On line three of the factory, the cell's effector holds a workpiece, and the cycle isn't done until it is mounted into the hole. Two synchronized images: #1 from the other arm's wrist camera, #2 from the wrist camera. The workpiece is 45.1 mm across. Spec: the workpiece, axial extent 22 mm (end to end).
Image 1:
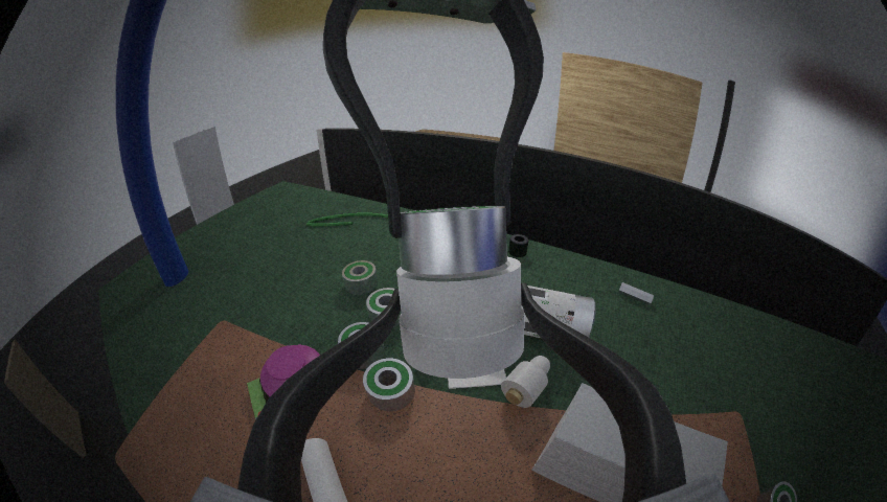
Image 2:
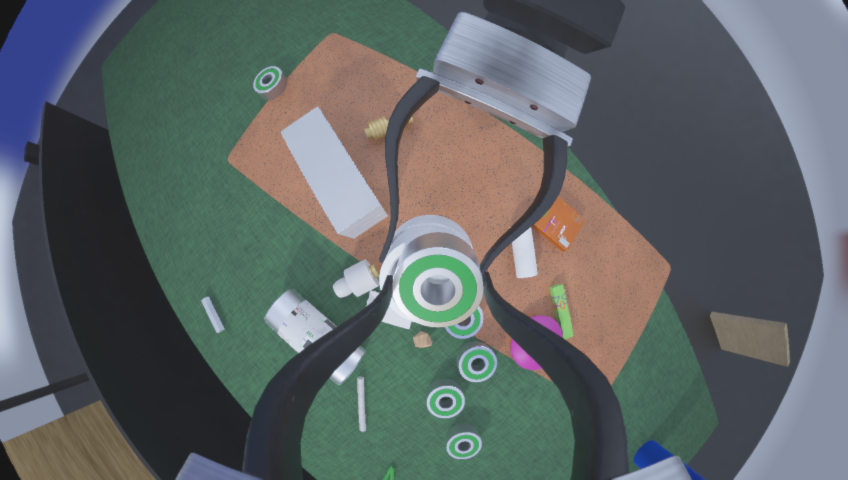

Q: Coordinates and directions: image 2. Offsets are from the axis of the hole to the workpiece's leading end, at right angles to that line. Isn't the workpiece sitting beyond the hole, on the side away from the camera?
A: No
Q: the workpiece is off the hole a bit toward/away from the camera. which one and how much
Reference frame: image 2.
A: toward, 11.3 mm
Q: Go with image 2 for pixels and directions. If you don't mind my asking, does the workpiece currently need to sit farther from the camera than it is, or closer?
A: farther
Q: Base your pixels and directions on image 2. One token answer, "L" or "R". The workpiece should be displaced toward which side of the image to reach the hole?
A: L
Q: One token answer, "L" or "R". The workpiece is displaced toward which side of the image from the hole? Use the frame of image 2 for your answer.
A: R
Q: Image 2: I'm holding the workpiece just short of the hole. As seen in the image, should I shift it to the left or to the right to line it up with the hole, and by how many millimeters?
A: To the left, 5.3 mm
